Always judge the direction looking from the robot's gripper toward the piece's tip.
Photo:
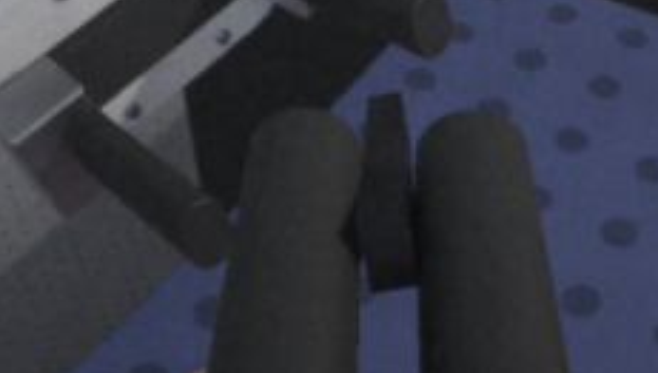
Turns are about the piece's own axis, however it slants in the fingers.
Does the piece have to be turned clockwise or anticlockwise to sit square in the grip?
clockwise
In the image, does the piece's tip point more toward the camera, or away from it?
away
